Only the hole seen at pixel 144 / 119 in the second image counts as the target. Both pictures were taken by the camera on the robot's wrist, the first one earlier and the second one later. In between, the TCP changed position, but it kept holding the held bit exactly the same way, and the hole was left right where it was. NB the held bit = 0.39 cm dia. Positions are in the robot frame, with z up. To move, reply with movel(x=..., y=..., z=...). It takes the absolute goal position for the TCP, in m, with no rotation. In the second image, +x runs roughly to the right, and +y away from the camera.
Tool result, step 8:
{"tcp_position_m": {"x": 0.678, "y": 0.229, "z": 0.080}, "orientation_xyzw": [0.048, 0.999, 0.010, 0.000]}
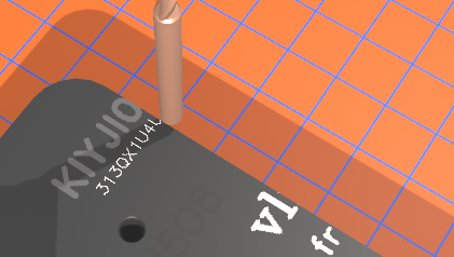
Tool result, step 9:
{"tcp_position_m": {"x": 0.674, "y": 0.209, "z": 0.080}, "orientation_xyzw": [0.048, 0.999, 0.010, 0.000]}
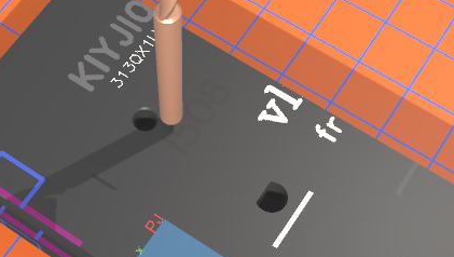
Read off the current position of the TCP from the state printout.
{"x": 0.674, "y": 0.209, "z": 0.080}
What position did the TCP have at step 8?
{"x": 0.678, "y": 0.229, "z": 0.080}
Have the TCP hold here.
movel(x=0.674, y=0.209, z=0.080)
